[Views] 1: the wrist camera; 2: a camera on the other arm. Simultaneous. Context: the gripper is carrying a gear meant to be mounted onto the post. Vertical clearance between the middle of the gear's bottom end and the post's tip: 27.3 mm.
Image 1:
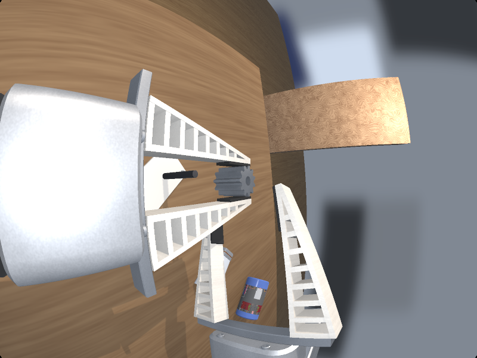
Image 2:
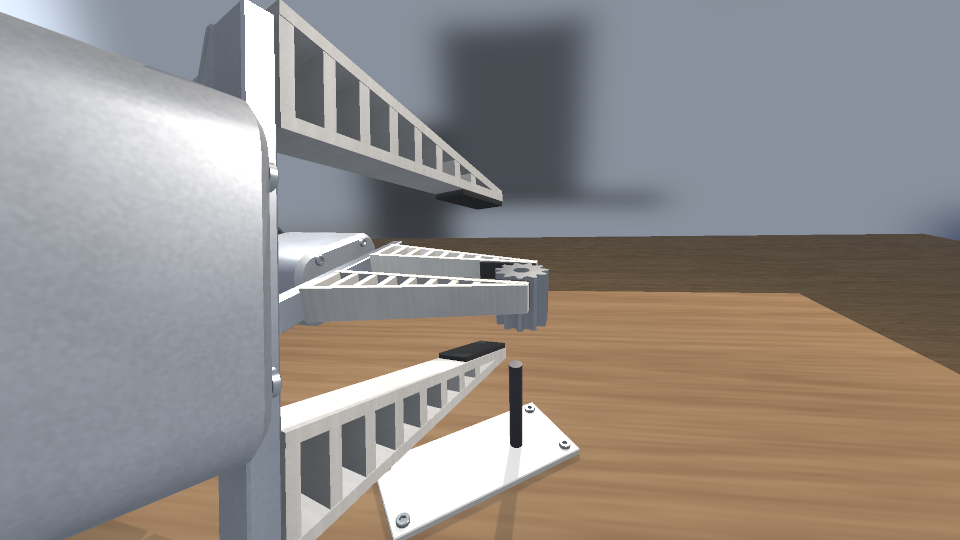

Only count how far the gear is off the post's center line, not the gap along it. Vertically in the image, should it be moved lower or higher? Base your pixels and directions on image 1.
Higher
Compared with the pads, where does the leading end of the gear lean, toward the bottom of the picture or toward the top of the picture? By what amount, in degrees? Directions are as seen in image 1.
1 degree down
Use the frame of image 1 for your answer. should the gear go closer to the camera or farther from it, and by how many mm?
closer to the camera, 4 mm
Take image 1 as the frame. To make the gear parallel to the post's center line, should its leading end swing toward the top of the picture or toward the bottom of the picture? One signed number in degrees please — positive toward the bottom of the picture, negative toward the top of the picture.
0
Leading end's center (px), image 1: [222, 181]
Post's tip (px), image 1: [195, 173]
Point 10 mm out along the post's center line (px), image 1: [203, 173]
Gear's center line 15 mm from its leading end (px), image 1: [238, 181]
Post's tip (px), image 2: [515, 363]
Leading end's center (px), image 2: [521, 320]
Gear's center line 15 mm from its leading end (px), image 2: [521, 288]
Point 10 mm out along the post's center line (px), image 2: [515, 345]
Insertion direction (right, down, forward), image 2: [0.04, 0.95, 0.30]
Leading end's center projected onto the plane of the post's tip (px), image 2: [521, 373]
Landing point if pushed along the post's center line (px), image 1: [198, 182]
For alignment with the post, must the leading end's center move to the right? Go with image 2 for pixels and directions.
No
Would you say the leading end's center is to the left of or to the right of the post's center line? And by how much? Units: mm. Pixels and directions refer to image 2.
3 mm right
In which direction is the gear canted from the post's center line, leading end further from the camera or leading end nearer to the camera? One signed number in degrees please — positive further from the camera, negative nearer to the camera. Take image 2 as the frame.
0
